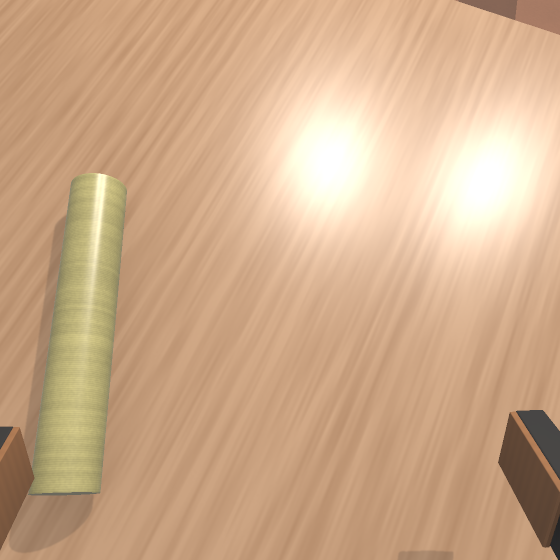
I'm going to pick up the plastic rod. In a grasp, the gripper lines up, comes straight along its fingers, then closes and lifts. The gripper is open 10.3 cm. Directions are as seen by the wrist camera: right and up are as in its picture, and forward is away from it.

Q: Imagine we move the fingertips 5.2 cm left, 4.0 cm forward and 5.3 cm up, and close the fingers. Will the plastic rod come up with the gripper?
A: Yes.
